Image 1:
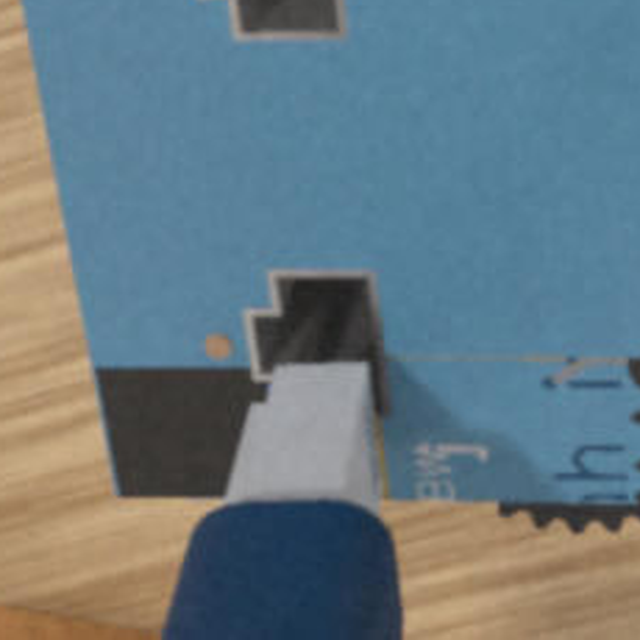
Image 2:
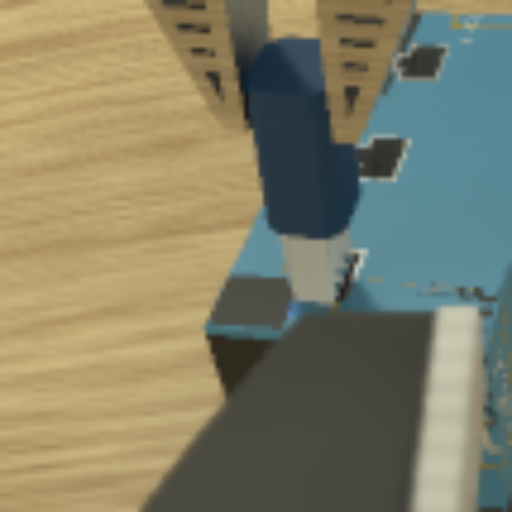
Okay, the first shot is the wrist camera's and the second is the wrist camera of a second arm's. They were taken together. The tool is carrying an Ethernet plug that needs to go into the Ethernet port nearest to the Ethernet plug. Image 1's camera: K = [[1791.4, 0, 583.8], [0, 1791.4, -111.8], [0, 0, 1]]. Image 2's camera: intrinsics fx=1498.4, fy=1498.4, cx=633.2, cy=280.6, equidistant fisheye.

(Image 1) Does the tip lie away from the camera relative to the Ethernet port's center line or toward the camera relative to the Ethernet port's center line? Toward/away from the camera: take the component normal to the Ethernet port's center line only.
away

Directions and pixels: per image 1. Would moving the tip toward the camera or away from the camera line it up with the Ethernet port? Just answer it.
toward

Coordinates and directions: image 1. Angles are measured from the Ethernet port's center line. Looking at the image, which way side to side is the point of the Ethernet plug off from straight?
Left
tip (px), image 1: [330, 426]
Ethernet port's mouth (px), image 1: [330, 344]
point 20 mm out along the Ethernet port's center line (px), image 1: [264, 538]
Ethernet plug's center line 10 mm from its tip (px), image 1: [310, 524]
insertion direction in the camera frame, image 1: [0.08, -0.38, 0.92]
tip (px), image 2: [323, 278]
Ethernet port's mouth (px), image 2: [334, 273]
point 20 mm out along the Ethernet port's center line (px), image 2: [315, 179]
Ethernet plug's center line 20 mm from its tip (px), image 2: [311, 185]
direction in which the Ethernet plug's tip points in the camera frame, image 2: [-0.04, 0.72, 0.69]
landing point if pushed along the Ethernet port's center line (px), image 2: [326, 292]
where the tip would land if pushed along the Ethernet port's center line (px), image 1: [339, 399]
